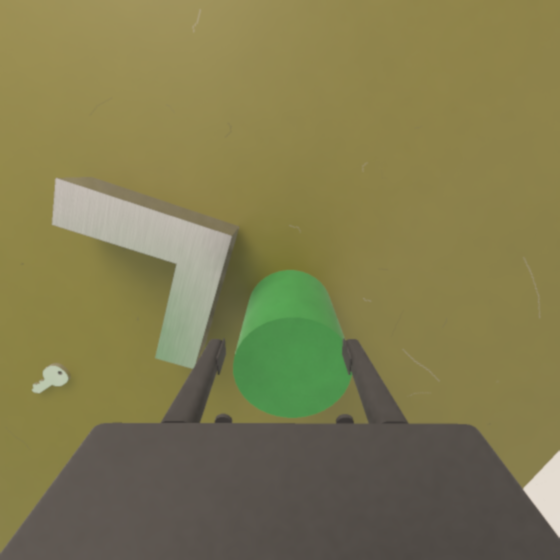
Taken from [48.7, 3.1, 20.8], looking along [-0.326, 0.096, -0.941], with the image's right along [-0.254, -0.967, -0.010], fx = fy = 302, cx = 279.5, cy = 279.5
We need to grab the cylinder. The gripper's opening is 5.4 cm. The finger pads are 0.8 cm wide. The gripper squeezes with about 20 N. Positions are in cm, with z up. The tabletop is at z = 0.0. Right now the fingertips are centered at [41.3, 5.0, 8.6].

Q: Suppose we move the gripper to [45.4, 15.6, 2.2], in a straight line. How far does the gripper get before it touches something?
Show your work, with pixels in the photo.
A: Path of the gripper's tip: [283, 346] to [111, 275]
Height above the table: 8.6 cm to 2.2 cm
After 2.4 cm, a finger hits the cylinder at [296, 322].
Answer: About 2.4 cm

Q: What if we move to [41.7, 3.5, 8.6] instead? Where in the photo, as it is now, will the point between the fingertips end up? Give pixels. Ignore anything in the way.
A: [313, 331]

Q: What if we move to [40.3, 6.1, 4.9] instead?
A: [270, 330]

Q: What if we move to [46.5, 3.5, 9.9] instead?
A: [290, 236]
